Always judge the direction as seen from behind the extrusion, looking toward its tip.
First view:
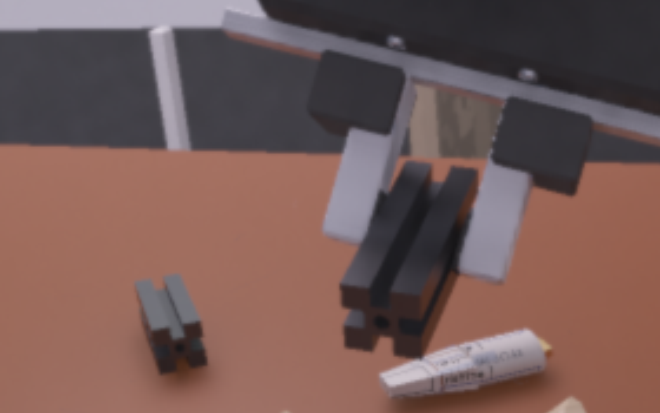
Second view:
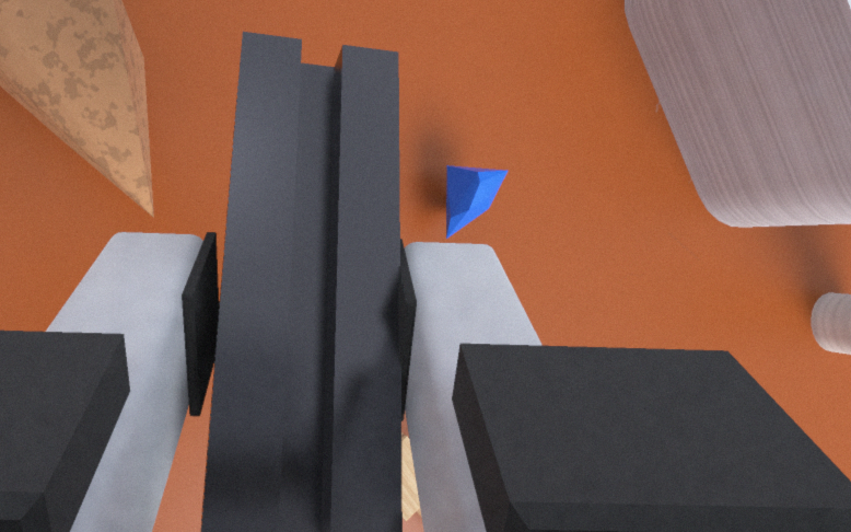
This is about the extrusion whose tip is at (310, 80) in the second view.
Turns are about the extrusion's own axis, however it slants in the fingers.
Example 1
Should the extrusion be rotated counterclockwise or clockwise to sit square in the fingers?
counterclockwise
